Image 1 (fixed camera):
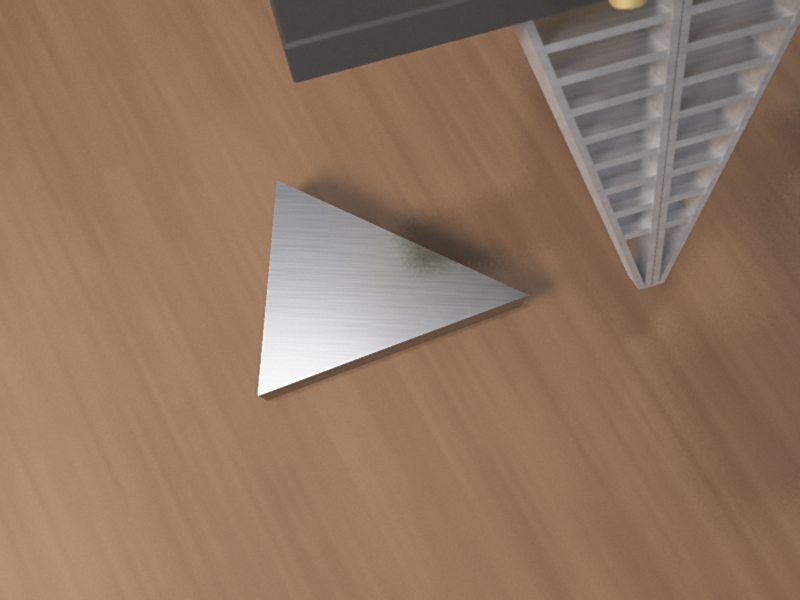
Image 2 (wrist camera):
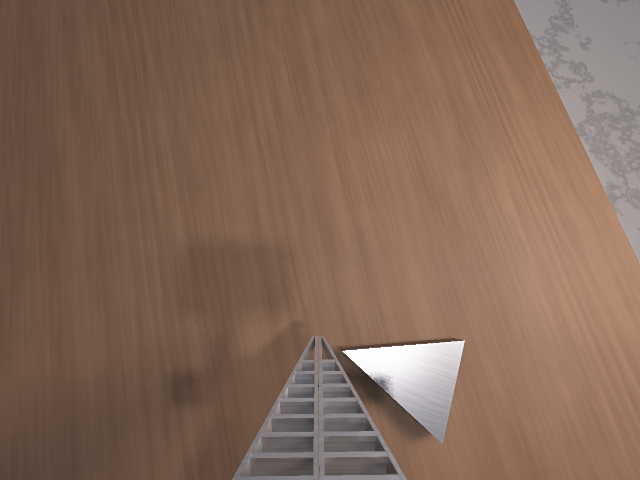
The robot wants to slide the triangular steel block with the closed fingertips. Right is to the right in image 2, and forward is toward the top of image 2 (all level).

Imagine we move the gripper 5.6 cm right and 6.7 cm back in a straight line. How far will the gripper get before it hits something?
All the way
